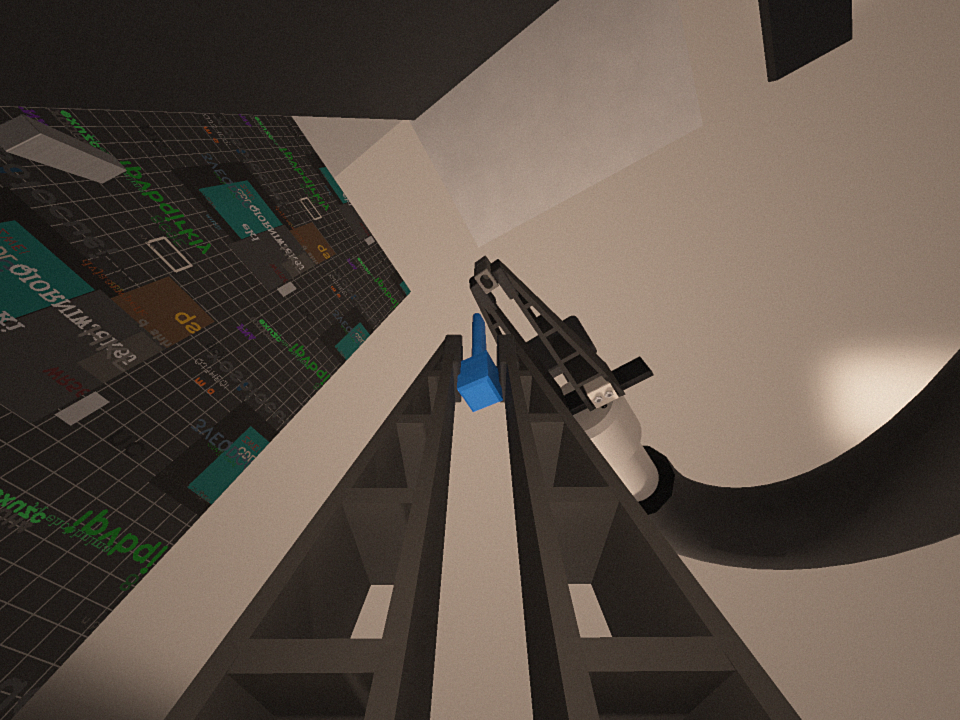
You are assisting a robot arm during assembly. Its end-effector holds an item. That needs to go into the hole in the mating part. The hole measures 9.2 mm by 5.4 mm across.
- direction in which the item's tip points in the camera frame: [-0.01, -0.53, 0.85]

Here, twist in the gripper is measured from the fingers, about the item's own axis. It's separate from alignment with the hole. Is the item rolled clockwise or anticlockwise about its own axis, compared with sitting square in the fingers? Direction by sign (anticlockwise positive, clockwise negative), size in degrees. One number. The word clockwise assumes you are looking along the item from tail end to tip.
27

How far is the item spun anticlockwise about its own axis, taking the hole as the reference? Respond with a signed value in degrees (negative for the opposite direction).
-8

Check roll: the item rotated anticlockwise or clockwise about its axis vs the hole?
clockwise
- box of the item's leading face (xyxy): [472, 312, 485, 327]
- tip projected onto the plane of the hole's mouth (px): (478, 287)
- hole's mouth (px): (486, 281)
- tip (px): (478, 320)
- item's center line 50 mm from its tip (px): (480, 382)

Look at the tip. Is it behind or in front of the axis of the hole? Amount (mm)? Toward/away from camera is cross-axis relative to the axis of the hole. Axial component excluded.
behind, 3.1 mm

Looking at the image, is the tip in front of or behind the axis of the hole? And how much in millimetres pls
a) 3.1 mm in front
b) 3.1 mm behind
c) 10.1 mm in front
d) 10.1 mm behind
b
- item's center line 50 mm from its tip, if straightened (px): (480, 382)
